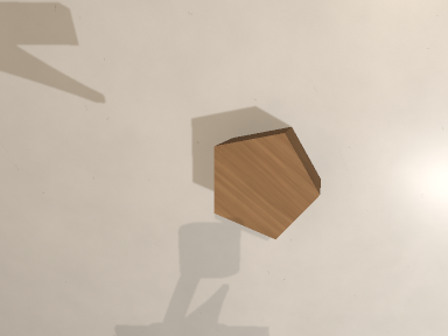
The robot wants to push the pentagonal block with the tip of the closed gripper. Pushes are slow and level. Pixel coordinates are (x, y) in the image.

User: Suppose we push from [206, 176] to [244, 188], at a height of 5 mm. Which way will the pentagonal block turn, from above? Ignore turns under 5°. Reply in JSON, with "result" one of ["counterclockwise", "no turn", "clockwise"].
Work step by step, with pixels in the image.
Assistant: In the image, it goes mostly right.
The center of mass is at [267, 179]. Projected to the push's height, it's at [271, 174].
The push's line passes below the center of mass.
Pushing right, below the center of mass, turns it counterclockwise.
Answer: {"result": "counterclockwise"}
